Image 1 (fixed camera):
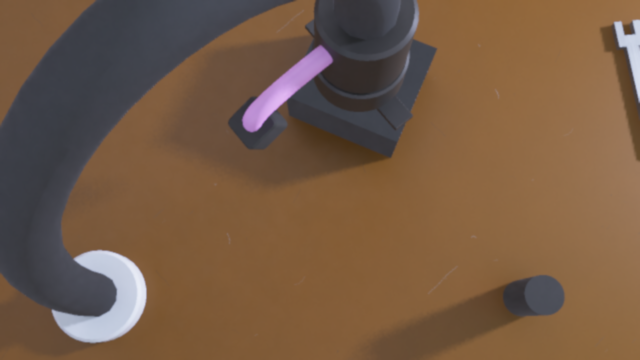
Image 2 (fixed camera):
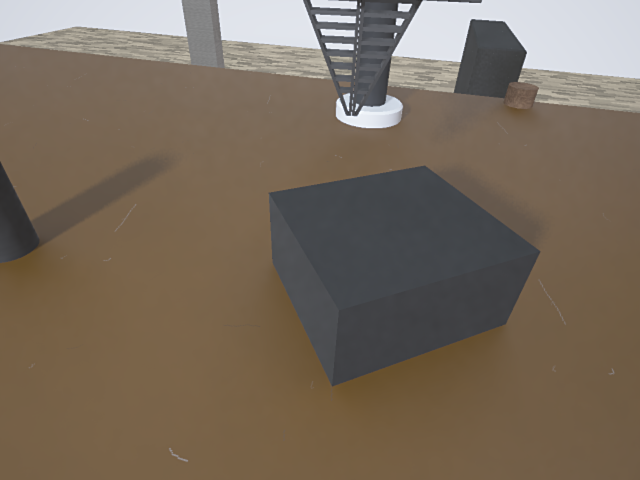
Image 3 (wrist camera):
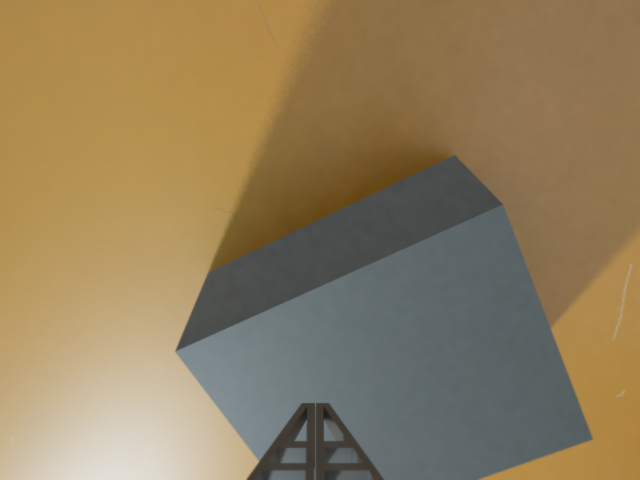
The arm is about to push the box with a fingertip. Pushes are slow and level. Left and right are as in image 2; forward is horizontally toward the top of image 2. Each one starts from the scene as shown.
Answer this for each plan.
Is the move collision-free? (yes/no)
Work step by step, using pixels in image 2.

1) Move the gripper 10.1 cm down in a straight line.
Path of the gripper's tip: (351, 114) to (340, 247)
Height above the table: 10.7 cm to 0.5 cm
After 4.8 cm, a finger hits the box at (351, 183).
Answer: no

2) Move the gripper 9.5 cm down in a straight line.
Path of the gripper's tip: (351, 114) to (341, 240)
Height above the table: 10.7 cm to 1.1 cm
After 4.8 cm, a finger hits the box at (351, 183).
Answer: no

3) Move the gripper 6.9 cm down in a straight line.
Path of the gripper's tip: (351, 114) to (343, 211)
Height above the table: 10.7 cm to 3.8 cm
After 4.8 cm, a finger hits the box at (351, 183).
Answer: no
